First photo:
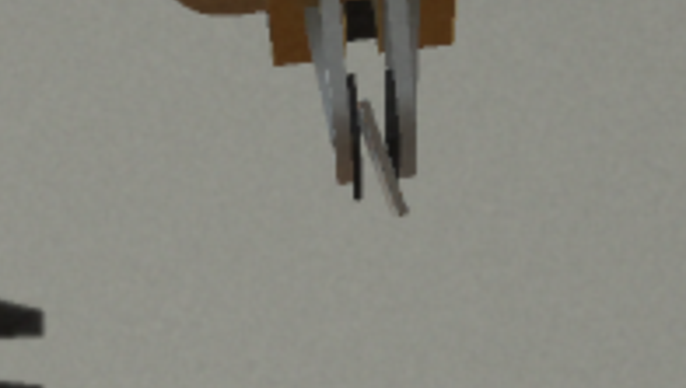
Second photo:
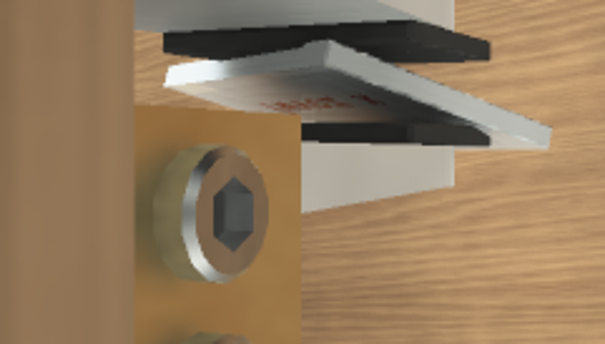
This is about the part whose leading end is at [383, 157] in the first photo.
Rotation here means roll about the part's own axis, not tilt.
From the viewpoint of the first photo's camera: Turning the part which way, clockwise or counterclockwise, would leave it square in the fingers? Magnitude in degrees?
15° clockwise

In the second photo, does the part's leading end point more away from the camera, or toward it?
away

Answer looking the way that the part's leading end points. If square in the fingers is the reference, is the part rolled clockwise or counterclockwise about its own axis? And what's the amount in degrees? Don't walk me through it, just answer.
15° clockwise

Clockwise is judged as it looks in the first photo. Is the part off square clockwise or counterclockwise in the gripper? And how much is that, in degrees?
15° counterclockwise

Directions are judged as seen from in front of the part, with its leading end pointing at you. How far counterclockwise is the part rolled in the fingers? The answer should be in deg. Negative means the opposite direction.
15
